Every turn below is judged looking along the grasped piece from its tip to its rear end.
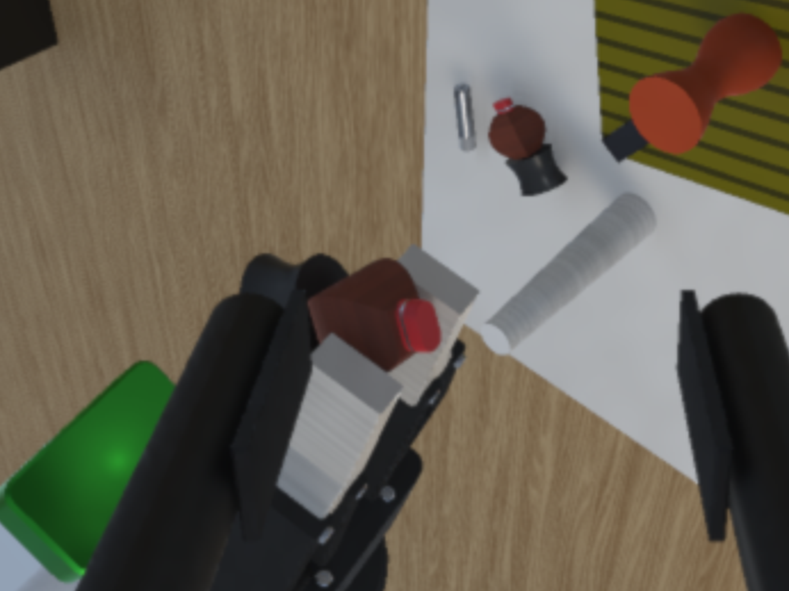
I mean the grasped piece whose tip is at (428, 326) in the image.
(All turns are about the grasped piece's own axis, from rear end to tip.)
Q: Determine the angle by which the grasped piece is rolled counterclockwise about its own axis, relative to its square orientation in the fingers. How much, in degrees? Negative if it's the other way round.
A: -14

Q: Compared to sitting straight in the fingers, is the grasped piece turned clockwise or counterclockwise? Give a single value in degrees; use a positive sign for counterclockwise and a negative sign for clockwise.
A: -14

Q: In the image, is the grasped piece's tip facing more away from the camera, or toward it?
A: toward
